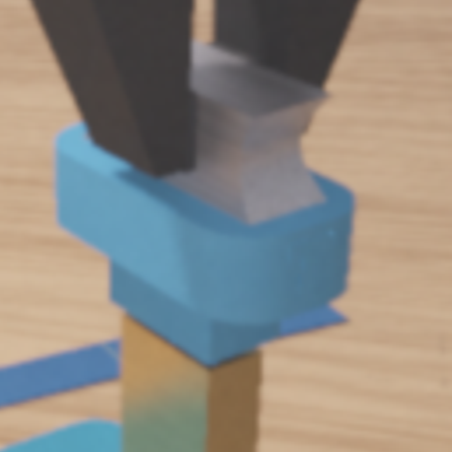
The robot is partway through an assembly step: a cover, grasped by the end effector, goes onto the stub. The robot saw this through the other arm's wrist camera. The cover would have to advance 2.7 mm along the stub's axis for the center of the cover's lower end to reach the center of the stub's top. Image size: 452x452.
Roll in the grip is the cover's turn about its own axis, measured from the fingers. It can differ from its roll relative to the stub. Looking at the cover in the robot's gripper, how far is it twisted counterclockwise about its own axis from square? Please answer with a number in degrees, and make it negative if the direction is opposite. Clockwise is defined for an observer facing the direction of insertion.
0
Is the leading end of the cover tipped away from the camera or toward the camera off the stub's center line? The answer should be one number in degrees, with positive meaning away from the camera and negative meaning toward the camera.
0
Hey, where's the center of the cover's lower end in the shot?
(191, 319)
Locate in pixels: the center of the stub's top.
(190, 332)
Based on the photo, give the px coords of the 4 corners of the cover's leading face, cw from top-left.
(105, 300), (177, 276), (282, 339), (206, 366)
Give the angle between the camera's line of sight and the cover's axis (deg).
61°
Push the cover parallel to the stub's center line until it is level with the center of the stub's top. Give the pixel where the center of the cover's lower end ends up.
(190, 332)
